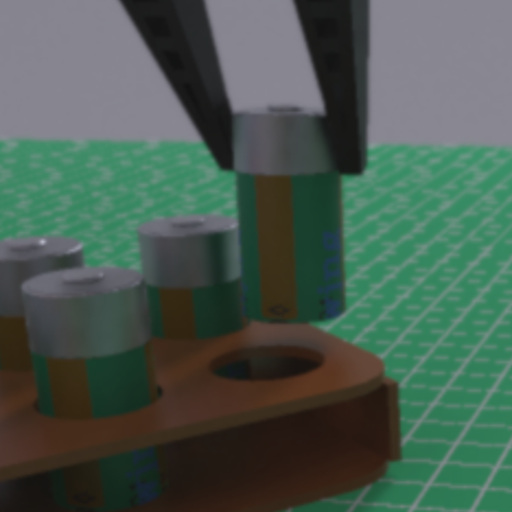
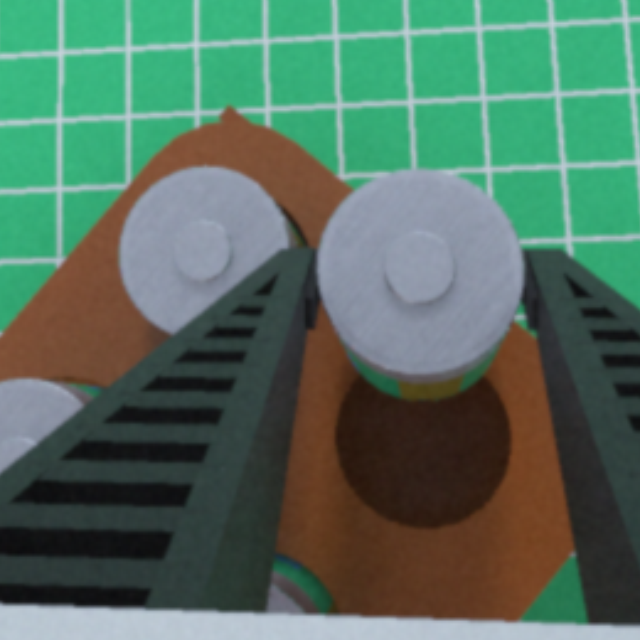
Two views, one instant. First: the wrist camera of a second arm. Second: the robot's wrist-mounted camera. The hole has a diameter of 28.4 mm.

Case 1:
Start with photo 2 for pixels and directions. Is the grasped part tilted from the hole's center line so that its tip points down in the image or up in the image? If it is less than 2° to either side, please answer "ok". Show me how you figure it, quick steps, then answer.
Tip at [420, 317]
50 mm back along its center line: [419, 269]
If it were straight, that would be at [416, 288]
The difference has a component of 19.5 px up in the image
At about 8.03 px/mm, that's 19.5 / 8.03 = 2.4 mm
Its rear end leans asin(2.4 / 50) = 3° that way, so its tip points down in the image
Final answer: down
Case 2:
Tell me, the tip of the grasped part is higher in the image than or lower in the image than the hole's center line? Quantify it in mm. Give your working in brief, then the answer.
Tip at [420, 317], hole at [422, 437]
Gap along the axis ≈ 7.2 mm
Pushed straight in, it lands at [420, 320]
Its miss has a component of 116.7 px up in the image
Scale that way ≈ 6.29 px/mm
Offset = 116.7 / 6.29 = 18.6 mm
Final answer: 18.6 mm higher
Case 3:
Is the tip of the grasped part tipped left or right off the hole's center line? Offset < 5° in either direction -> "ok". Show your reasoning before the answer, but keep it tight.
Tip at [420, 317]
50 mm back along its center line: [419, 269]
If it were straight, that would be at [416, 288]
The difference has a component of 3.6 px right
At about 8.05 px/mm, that's 3.6 / 8.05 = 0.4 mm
Its rear end leans asin(0.4 / 50) = 0° that way
Final answer: ok
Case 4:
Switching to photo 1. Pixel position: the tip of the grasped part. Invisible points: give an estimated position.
[294, 313]
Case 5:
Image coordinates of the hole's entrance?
[266, 362]
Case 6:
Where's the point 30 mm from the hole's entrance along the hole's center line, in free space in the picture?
[256, 240]
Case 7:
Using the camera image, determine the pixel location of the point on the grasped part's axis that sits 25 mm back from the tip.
[290, 214]
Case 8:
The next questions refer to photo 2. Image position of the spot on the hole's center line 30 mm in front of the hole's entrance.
[421, 439]
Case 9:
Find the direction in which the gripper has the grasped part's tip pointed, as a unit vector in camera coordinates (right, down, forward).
[0.13, 0.28, 0.95]
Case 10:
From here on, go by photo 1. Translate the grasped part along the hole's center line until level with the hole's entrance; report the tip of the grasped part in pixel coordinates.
[296, 340]
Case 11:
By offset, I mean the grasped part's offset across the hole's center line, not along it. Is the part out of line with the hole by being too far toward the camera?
No
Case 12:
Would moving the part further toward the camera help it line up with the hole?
Yes
